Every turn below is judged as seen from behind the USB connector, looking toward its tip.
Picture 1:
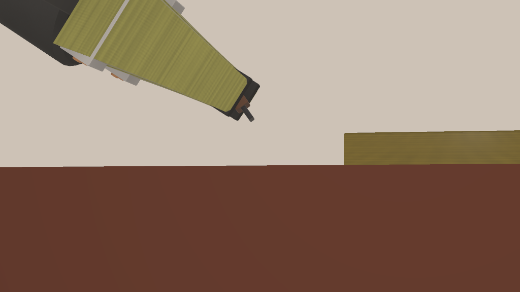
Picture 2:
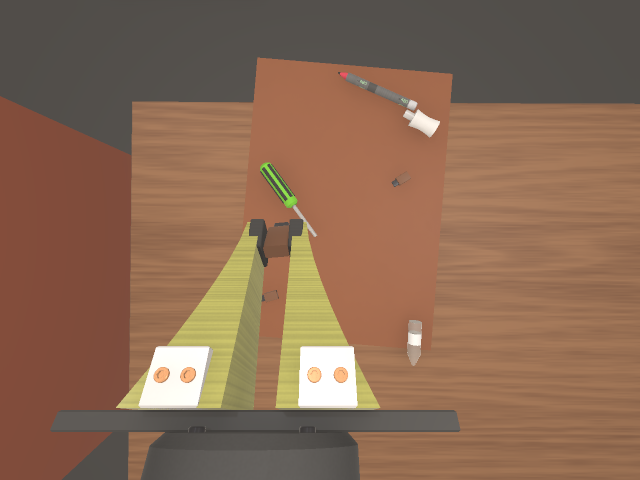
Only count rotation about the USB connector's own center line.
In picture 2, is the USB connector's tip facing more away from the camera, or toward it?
away
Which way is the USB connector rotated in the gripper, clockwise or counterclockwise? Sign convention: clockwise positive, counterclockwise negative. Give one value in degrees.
-6
